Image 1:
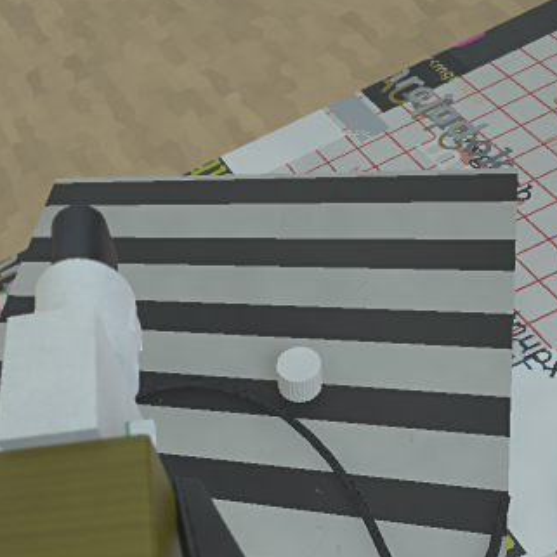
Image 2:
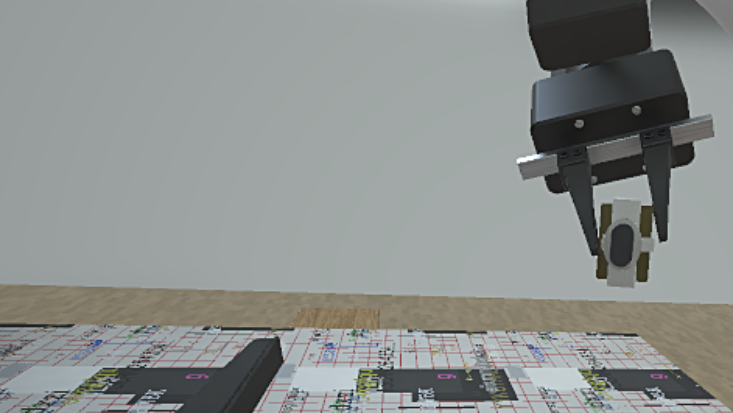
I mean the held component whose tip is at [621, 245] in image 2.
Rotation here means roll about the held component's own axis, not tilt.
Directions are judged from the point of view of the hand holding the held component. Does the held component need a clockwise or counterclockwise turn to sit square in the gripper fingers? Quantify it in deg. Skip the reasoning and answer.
clockwise, 16°
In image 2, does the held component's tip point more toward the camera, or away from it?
toward
